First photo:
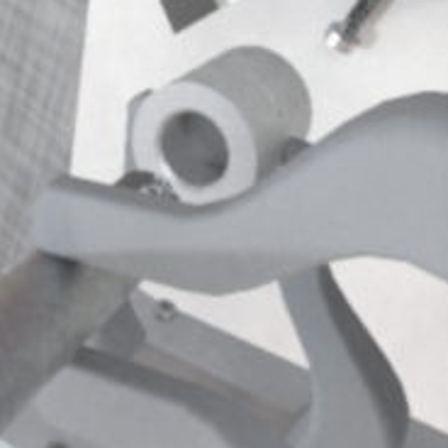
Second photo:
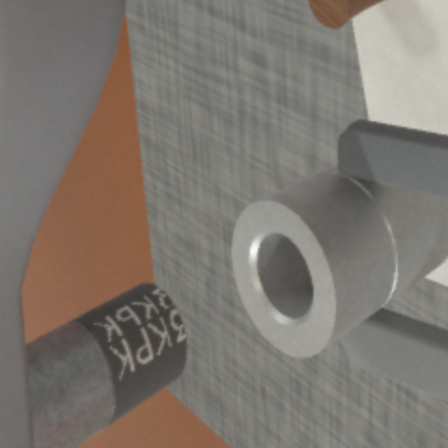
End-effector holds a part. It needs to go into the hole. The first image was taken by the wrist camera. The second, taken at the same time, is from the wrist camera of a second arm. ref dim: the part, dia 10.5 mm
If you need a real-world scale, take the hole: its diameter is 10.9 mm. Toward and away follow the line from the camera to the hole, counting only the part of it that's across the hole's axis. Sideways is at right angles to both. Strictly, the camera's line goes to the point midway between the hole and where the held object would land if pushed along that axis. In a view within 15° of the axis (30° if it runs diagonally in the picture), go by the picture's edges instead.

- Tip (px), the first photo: [149, 209]
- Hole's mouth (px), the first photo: [192, 150]
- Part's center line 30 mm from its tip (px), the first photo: [22, 331]
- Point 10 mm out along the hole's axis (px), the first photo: [163, 171]
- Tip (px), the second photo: [158, 330]
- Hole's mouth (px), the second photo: [280, 277]
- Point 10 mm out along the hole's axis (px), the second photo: [221, 311]
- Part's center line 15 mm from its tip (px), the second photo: [33, 405]
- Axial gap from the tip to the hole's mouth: 20 mm
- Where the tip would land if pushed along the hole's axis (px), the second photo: [284, 260]
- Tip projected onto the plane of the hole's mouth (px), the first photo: [207, 162]

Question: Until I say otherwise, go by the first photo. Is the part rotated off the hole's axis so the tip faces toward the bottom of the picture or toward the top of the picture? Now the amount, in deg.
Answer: Up, 4°

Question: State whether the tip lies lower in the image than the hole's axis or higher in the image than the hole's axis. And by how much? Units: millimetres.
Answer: Lower, 1 mm

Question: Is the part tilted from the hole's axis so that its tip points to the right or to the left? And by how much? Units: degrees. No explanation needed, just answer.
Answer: 0°

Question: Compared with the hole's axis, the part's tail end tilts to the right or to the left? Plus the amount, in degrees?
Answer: 0°

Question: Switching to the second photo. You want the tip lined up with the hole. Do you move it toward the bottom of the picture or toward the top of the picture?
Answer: Down

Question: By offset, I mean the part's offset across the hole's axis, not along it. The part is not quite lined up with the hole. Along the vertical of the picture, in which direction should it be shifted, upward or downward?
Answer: Downward
